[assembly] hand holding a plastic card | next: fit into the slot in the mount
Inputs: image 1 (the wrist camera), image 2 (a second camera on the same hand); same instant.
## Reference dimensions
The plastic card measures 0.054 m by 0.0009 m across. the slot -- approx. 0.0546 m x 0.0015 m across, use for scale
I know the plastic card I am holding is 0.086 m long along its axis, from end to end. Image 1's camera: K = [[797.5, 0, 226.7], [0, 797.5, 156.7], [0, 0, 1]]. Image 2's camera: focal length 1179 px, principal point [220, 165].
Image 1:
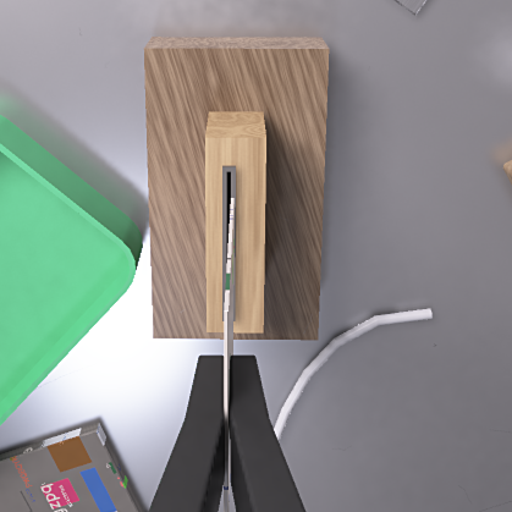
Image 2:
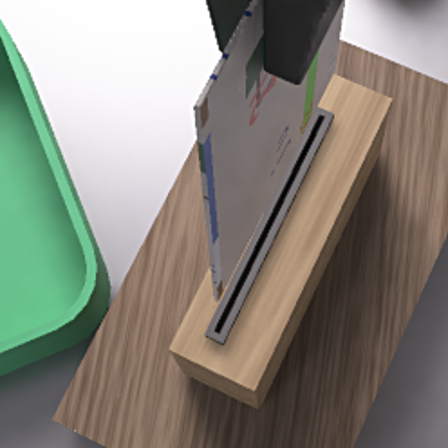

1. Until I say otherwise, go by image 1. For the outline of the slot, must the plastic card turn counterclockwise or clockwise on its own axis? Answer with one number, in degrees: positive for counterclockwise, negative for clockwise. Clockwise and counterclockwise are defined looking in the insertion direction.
0

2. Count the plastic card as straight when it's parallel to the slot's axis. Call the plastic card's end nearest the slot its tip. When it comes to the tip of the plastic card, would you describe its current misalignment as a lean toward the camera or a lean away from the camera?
Away

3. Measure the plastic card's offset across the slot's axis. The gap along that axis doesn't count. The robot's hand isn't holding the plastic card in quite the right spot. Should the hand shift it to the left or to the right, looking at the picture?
It should shift it to the left.

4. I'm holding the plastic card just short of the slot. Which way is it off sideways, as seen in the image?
Right.
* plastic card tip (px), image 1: [232, 281]
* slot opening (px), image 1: [228, 246]
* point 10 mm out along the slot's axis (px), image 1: [228, 258]
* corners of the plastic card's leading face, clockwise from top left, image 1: [231, 201], [233, 202], [233, 357], [230, 357]
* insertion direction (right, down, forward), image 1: [0.01, -0.30, 0.96]
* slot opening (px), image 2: [270, 221]
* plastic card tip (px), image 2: [276, 181]
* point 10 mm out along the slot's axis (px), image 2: [270, 208]
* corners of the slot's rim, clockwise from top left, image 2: [317, 117], [323, 119], [221, 330], [215, 327]
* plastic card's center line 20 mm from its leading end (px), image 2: [279, 141]
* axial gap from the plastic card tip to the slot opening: 29 mm
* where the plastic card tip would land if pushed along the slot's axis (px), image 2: [278, 220]
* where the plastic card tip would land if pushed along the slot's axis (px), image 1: [232, 244]
